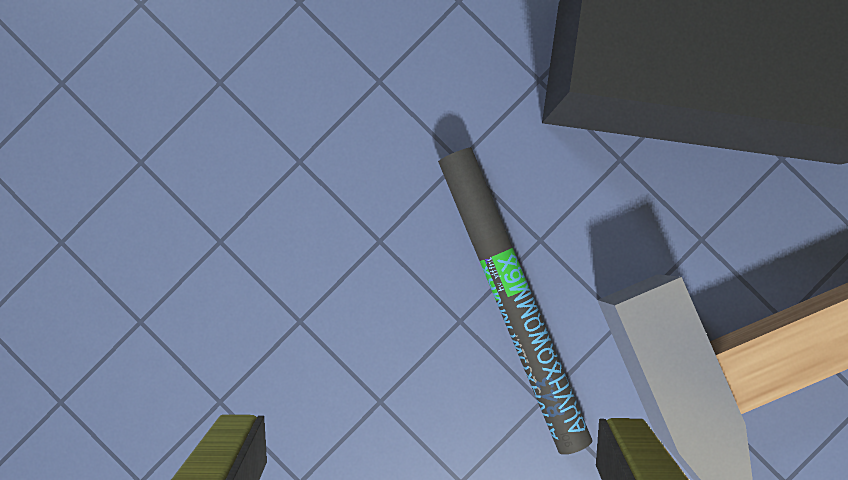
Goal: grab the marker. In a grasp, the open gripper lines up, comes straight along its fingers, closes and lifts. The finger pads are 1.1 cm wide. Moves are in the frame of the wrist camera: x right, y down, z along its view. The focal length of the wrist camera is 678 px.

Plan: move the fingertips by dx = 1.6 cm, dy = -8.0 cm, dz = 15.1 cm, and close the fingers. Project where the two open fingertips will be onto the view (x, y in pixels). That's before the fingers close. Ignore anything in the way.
[383, 152] and [545, 152]

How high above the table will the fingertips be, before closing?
1.7 cm

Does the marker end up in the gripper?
No.
